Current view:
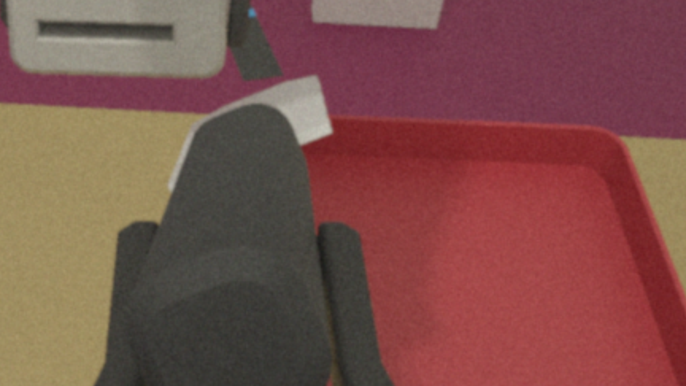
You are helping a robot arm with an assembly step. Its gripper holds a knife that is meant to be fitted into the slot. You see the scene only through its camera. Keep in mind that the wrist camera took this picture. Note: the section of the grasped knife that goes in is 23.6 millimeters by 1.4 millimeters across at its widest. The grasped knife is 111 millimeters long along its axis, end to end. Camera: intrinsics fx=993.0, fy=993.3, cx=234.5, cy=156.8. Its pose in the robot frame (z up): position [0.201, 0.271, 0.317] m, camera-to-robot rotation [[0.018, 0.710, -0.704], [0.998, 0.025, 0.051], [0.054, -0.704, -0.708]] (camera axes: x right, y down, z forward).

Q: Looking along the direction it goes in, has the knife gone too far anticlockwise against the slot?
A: Yes
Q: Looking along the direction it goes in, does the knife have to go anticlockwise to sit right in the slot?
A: No
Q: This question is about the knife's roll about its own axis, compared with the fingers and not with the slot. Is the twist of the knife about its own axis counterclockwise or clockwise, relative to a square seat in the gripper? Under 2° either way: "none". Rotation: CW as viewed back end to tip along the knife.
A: Counterclockwise
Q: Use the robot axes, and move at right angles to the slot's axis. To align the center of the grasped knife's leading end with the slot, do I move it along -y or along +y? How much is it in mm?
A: 29 mm -y
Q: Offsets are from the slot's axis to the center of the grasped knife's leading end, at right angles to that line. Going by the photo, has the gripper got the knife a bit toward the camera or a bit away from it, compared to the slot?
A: A bit away from the camera, 2 mm.
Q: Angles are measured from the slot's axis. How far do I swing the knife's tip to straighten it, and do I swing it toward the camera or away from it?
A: 9.0°, toward the camera
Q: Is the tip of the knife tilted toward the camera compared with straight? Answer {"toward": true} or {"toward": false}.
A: {"toward": false}
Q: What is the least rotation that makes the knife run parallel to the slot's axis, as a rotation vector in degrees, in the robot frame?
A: [0, 9, 1]
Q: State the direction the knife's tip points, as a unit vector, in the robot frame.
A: [-0.85, 0.08, -0.52]
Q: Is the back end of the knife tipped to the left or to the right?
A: left
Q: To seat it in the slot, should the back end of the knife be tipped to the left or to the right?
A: right
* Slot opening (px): (105, 32)
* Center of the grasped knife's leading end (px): (256, 95)
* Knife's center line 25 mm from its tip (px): (253, 123)
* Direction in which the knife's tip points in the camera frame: [0.04, -0.24, 0.97]
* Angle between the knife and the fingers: 25.8°
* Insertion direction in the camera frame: [0.03, -0.39, 0.92]
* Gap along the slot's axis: 5 mm
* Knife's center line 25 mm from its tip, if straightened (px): (254, 148)
